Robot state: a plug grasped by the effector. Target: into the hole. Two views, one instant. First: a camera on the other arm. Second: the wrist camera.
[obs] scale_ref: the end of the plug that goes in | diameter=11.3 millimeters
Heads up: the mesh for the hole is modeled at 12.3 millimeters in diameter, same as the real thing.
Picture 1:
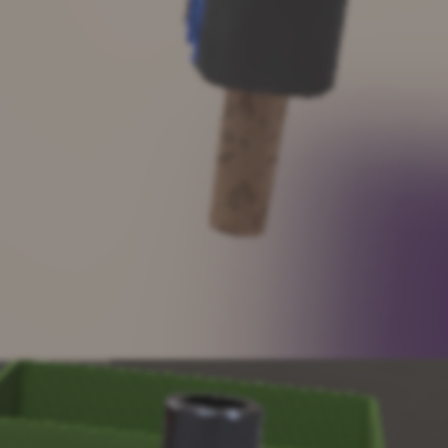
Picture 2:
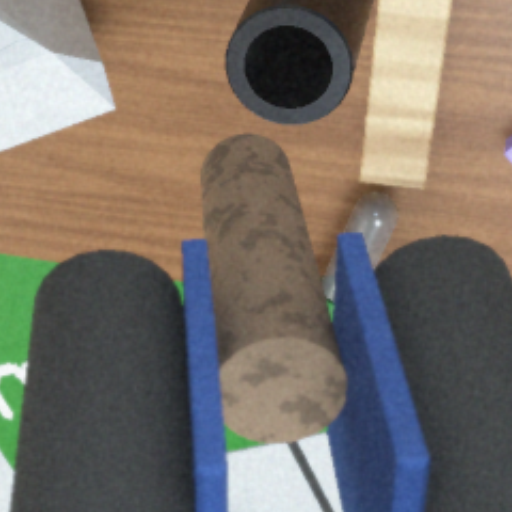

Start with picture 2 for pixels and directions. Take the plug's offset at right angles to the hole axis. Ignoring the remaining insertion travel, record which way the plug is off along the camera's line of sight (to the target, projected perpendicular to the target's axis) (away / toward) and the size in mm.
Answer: Toward, 0.9 mm
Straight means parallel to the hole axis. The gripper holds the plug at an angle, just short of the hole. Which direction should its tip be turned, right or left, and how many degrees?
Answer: Right, 13.7 degrees
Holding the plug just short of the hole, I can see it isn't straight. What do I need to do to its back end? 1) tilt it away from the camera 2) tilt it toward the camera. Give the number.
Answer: 1
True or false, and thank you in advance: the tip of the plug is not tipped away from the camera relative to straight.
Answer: False
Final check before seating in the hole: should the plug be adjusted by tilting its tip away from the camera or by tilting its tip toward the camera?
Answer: It should be adjusted by tilting its tip 5.8° toward the camera.
